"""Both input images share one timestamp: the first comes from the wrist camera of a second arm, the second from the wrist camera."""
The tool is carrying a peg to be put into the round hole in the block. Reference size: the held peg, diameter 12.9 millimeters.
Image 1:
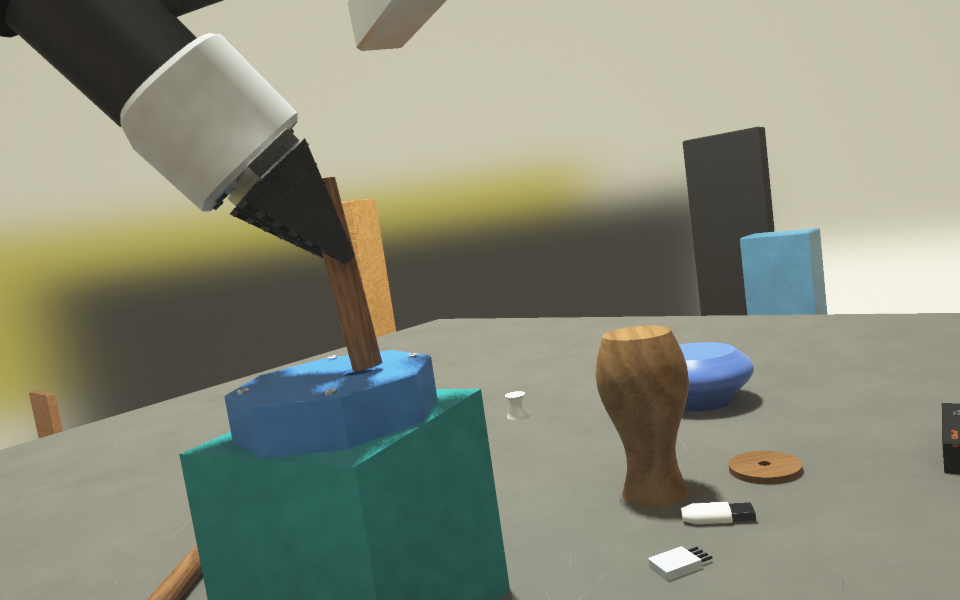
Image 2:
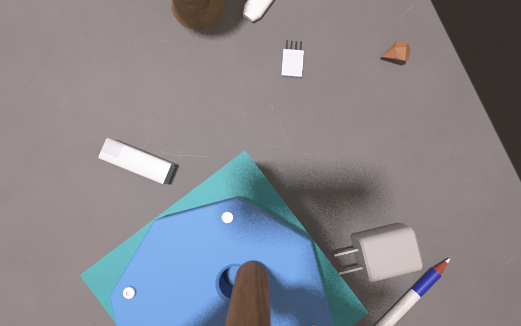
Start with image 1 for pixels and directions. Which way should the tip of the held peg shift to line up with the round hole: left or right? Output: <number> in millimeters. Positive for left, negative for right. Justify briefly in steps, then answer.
Tip at (367, 366), round hole at (358, 370)
Gap along the axis ≈ 2.4 mm
Pushed straight in, it lands at (368, 371)
Its miss has a component of 9.9 px right
Scale that way ≈ 2.37 px/mm
Offset = 9.9 / 2.37 = 4.2 mm
So: +4.2
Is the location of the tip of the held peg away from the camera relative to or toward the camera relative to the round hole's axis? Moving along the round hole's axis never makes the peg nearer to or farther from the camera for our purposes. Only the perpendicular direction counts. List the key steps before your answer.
Image 1: tip at (367, 366), round hole at (358, 370)
Image 2: tip at (252, 278), round hole at (235, 283)
Let g be the gap along the axis, d the offset away from image 1's camera, and s the offset to the right in image 1
s ≈ 4.2 mm
In image 1 it looks 1.2 mm out along the axis: 0.98 g + 0.2 d = 1.2
In image 2 it looks 6.2 mm across the axis (right is positive): -1.0 d + 0.09 s = 6.2
Solving: g = 2.4 mm, d = -5.8 mm
So: Toward
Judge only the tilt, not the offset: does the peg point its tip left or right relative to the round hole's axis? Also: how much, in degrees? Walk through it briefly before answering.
Tip at (367, 366)
30 mm back along its center line: (350, 298)
If it were straight, that would be at (356, 296)
The difference has a component of 6.5 px left
At about 2.42 px/mm, that's 6.5 / 2.42 = 2.7 mm
Its tail end leans asin(2.7 / 30) = 5° that way, so its tip points right
So: Right, 5 deg
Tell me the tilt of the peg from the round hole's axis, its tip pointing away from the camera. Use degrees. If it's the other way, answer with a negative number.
-1
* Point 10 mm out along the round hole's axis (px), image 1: (354, 348)
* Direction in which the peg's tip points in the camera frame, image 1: [0.23, 0.97, 0.10]
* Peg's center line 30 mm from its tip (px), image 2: (249, 314)
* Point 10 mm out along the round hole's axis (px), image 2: (234, 291)
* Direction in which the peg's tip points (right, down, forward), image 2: [0.02, -0.04, 1.00]
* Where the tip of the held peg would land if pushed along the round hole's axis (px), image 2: (252, 276)
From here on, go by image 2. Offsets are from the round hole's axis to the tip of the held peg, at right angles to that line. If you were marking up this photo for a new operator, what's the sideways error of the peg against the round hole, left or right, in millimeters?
Right, 6.5 mm
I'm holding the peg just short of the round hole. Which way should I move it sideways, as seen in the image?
Left.
